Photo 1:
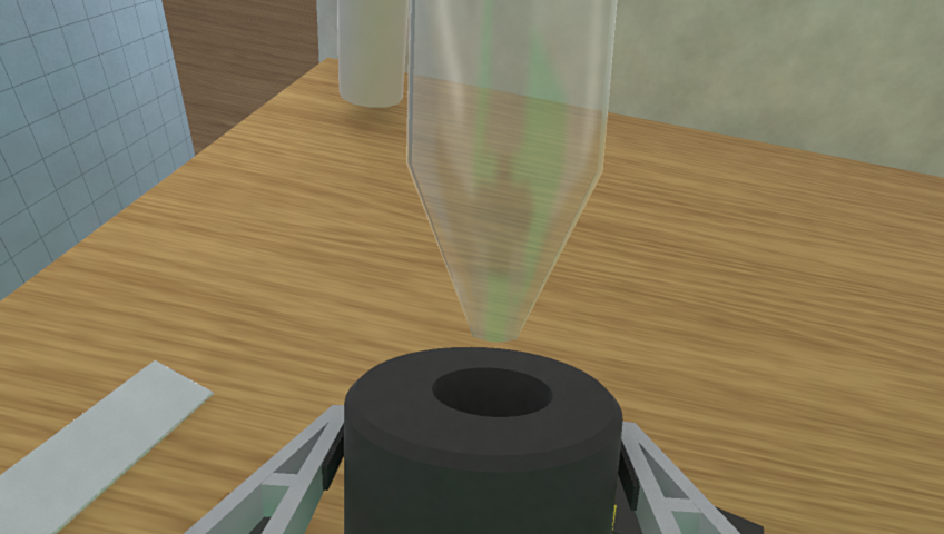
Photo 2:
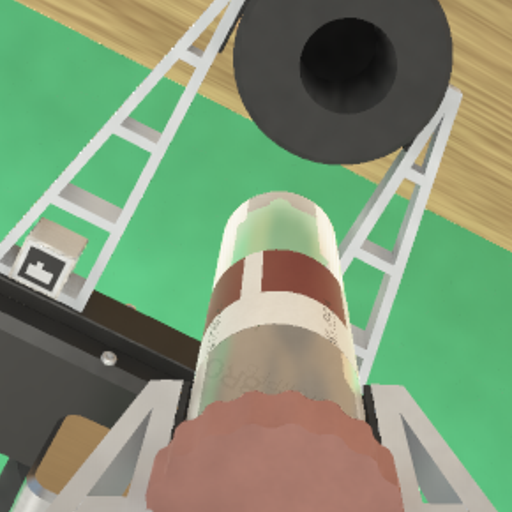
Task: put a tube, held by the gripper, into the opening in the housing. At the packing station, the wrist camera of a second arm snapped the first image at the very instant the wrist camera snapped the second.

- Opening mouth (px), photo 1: [492, 389]
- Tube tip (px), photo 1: [494, 334]
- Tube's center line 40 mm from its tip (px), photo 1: [510, 33]
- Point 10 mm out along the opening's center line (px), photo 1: [494, 346]
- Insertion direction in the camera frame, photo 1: [-0.04, 0.99, 0.17]
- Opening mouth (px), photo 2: [348, 66]
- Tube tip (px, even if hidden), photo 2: [279, 210]
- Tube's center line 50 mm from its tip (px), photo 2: [278, 298]
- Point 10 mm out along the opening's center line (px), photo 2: [351, 72]
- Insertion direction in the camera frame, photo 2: [0.02, -0.23, 0.97]
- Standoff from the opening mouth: 24.2 mm
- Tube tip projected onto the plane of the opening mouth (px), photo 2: [280, 181]
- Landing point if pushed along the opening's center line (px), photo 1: [486, 491]
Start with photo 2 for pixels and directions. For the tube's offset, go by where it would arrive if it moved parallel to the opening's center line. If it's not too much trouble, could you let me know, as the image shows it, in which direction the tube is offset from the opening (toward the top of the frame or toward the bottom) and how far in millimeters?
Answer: Toward the bottom of the frame, 33.0 mm
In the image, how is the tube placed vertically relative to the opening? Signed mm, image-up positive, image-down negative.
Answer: -33.0 mm
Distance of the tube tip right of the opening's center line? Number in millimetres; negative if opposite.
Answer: -18.5
